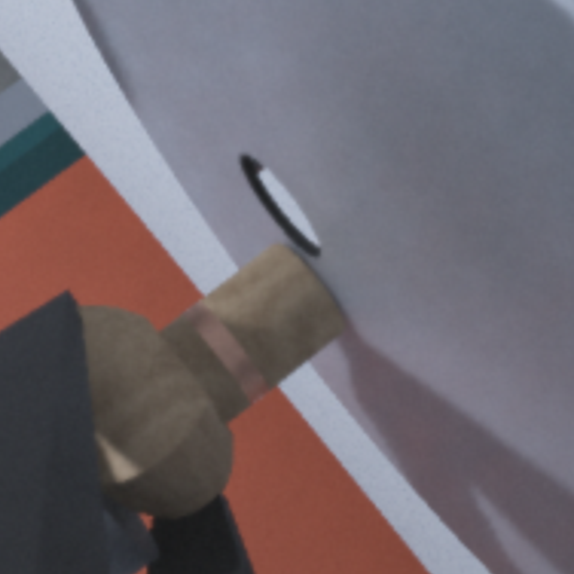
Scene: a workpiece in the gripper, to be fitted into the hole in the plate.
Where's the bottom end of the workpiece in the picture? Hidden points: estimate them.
(310, 286)
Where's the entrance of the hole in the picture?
(279, 206)
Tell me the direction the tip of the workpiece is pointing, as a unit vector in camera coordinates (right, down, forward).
[0.80, -0.60, 0.05]
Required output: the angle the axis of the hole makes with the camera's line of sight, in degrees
77
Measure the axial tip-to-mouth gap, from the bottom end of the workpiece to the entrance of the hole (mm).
0.5
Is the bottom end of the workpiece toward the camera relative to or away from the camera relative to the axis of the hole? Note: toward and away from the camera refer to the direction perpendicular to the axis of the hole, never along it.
away
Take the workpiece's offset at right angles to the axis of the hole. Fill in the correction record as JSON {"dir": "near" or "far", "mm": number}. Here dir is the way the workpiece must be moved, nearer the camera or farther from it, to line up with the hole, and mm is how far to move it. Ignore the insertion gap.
{"dir": "near", "mm": 12.3}
